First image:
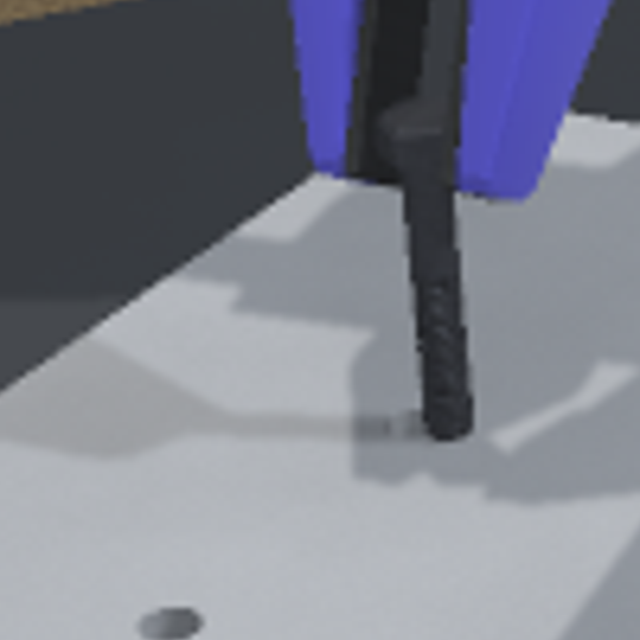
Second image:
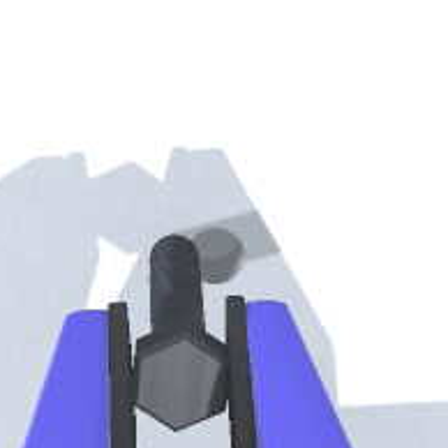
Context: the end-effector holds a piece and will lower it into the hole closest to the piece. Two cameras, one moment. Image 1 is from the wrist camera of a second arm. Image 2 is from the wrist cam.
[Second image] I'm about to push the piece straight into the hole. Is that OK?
Not yet. Shift the piece 4.1 mm to the right. Then guide it straight in.
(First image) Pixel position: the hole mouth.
x=412, y=424
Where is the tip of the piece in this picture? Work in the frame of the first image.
x=450, y=430
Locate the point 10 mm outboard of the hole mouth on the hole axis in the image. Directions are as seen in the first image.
x=403, y=332
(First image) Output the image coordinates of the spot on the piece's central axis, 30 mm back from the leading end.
x=423, y=139
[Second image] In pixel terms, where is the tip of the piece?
x=174, y=257
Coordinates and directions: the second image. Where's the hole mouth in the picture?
x=215, y=256
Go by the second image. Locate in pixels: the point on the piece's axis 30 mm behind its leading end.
x=180, y=372
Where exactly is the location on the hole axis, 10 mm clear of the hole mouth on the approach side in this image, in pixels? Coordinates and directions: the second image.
x=219, y=290
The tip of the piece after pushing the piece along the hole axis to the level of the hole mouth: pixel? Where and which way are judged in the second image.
x=174, y=256
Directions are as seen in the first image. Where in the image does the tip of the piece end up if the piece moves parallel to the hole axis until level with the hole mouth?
x=450, y=431
